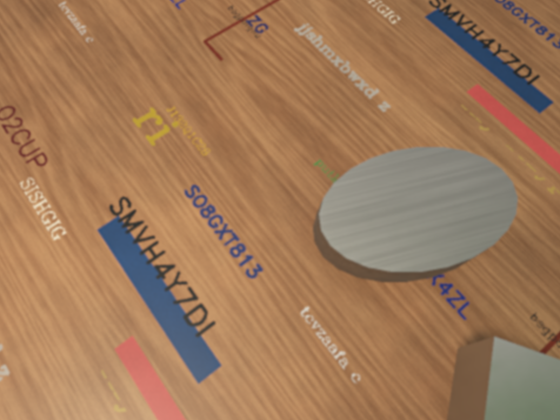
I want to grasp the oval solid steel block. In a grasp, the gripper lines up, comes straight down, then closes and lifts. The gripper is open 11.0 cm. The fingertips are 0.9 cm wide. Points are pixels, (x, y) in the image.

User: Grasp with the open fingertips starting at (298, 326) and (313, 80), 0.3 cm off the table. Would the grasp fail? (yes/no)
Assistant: yes
